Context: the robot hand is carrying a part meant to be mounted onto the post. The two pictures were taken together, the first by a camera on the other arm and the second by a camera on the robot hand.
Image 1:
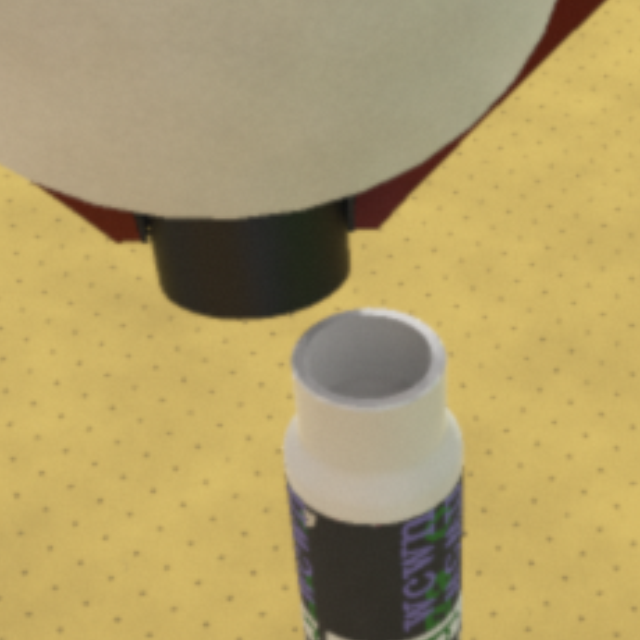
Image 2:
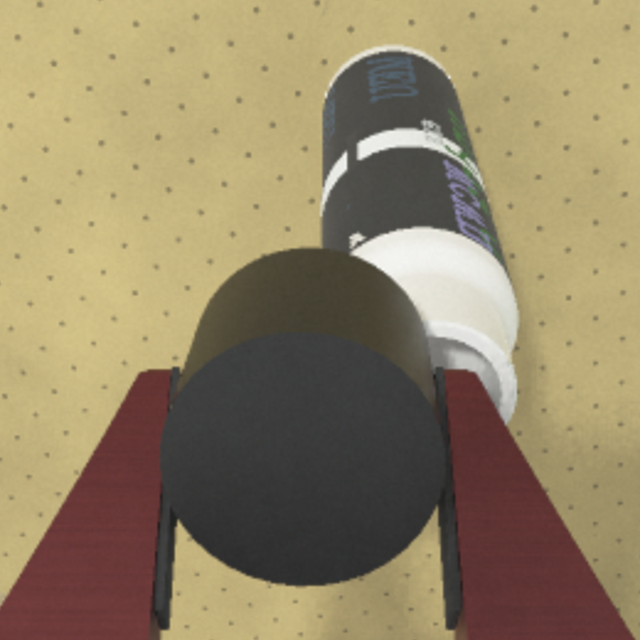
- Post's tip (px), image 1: [368, 356]
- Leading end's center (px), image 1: [255, 272]
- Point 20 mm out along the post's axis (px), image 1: [363, 245]
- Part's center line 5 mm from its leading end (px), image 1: [251, 241]
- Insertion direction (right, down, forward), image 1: [-0.03, 0.62, 0.78]
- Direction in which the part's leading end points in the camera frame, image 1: [0.02, 0.74, 0.67]
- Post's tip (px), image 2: [429, 398]
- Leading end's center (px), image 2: [311, 358]
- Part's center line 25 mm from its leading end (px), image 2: [302, 456]
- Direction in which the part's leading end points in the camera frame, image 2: [0.04, -0.35, 0.94]
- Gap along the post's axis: 8.1 mm
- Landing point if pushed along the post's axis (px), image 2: [311, 324]
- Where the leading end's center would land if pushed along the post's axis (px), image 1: [261, 315]
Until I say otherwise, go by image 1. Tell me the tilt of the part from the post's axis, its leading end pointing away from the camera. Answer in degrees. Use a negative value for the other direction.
-9
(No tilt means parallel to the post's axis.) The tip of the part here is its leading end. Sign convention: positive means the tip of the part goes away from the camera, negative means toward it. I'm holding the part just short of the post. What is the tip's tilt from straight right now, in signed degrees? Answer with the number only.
-9
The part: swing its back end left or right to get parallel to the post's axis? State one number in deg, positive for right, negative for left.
1
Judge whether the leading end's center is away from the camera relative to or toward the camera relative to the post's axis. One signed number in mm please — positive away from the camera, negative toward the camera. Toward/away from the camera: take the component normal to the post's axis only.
10.9
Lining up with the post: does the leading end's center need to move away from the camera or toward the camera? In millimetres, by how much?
Toward, 10.9 mm
